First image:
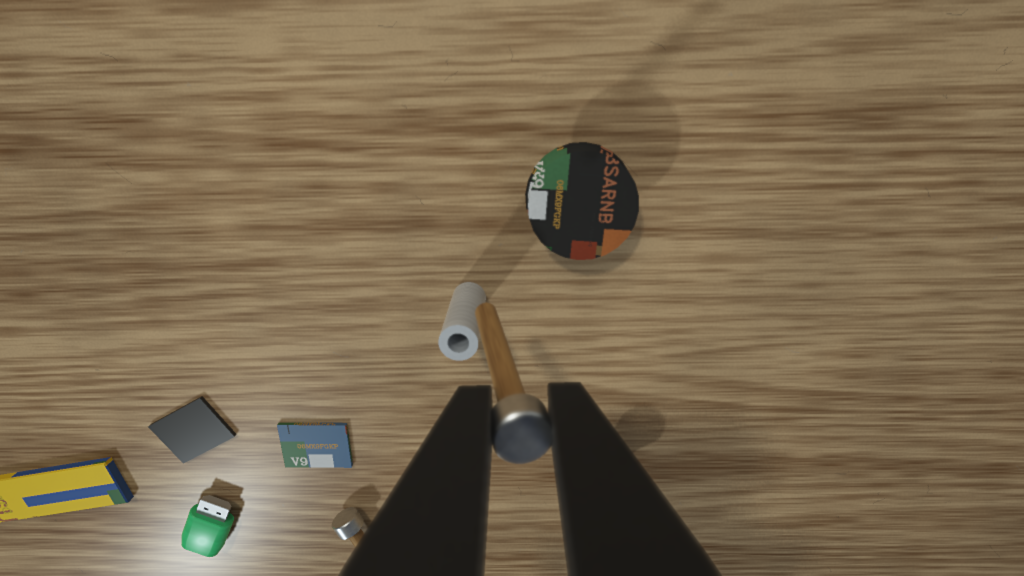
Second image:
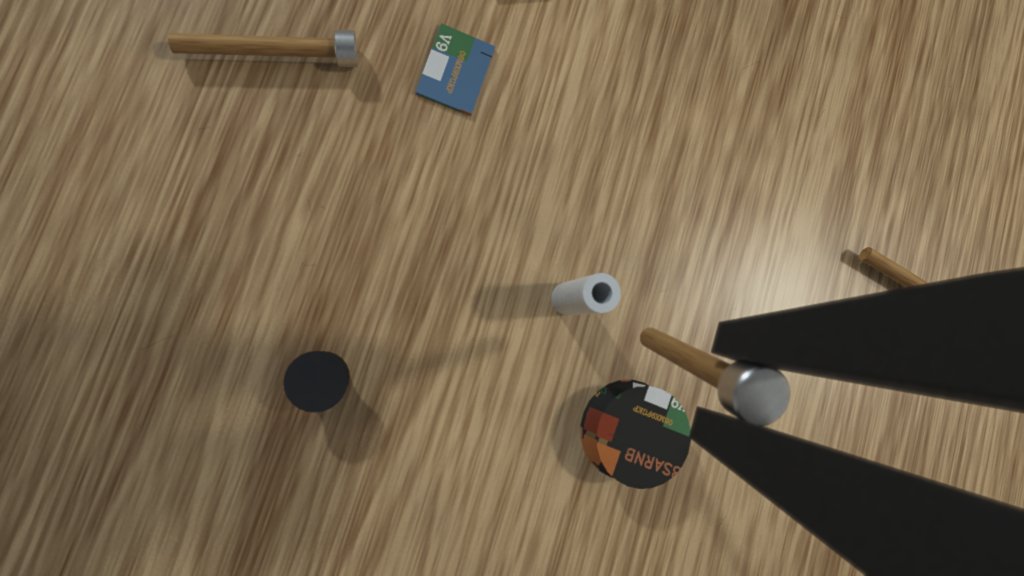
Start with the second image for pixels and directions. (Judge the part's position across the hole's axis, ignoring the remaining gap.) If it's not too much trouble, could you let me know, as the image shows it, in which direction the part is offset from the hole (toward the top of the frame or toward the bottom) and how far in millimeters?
Toward the bottom of the frame, 16.0 mm
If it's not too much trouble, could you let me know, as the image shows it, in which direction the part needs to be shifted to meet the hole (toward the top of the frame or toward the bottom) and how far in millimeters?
Toward the top of the frame, 16.0 mm
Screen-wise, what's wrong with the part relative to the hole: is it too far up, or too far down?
It's too far down on the screen.
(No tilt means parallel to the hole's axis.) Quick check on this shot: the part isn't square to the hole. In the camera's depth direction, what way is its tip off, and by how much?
Away from the camera, 4°
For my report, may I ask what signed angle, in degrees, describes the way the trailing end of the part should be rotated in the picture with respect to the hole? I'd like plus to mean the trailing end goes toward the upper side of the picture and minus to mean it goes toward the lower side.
+10°
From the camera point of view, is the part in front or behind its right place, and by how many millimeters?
Behind, 11.6 mm
